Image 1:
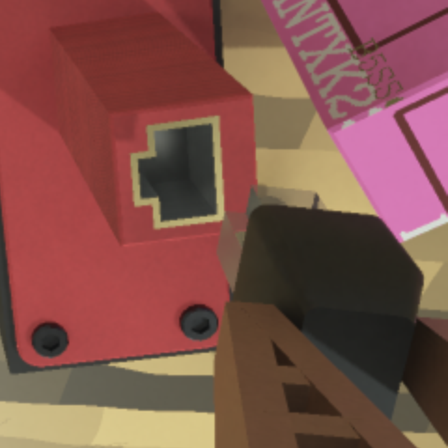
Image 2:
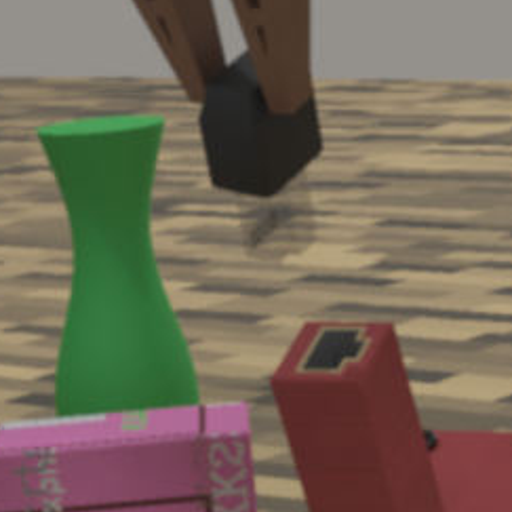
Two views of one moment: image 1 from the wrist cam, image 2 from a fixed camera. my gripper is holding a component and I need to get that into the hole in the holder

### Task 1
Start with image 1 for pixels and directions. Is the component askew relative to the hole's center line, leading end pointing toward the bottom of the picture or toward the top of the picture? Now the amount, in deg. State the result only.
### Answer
1° up
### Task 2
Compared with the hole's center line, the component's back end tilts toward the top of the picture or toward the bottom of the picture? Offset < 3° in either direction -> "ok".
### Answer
ok
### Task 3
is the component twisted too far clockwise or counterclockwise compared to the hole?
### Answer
clockwise
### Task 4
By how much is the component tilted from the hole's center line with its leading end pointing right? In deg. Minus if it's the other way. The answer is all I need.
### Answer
5
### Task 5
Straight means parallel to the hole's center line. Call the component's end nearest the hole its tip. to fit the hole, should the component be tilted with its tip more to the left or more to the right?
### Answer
left
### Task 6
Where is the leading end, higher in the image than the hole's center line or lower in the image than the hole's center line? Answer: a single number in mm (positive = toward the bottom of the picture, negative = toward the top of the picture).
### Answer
0.8
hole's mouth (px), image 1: [185, 173]
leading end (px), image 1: [272, 237]
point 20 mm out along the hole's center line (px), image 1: [227, 226]
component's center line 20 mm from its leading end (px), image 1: [311, 310]
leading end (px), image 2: [281, 243]
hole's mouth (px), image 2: [331, 349]
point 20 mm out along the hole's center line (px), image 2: [303, 253]
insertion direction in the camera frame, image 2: [0.23, 0.83, 0.52]
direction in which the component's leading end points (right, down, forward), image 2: [0.14, 0.83, 0.55]
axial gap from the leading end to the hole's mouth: 20.9 mm
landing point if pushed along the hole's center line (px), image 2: [311, 344]
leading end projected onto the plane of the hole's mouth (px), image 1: [223, 180]
